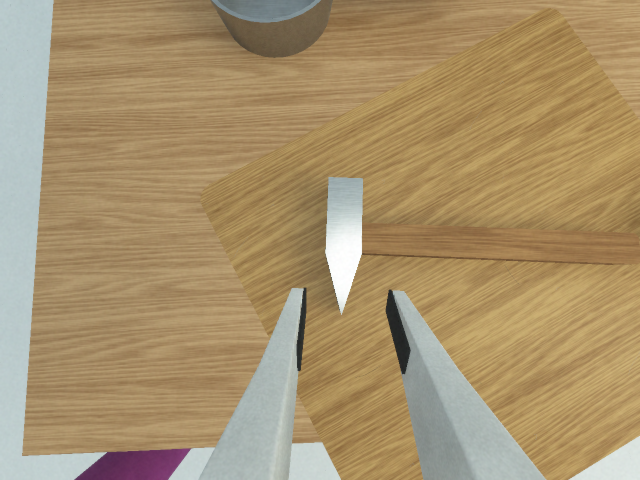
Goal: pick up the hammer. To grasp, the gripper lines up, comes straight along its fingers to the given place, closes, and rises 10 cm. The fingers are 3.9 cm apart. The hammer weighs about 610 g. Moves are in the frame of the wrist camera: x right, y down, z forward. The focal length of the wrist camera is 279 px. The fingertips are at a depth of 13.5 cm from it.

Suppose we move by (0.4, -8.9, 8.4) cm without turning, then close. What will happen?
The fingers miss it, and close on air.

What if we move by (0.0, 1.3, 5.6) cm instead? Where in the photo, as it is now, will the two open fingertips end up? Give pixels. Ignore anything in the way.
(310, 299) and (367, 300)

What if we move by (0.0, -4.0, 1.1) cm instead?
(307, 217) and (382, 219)
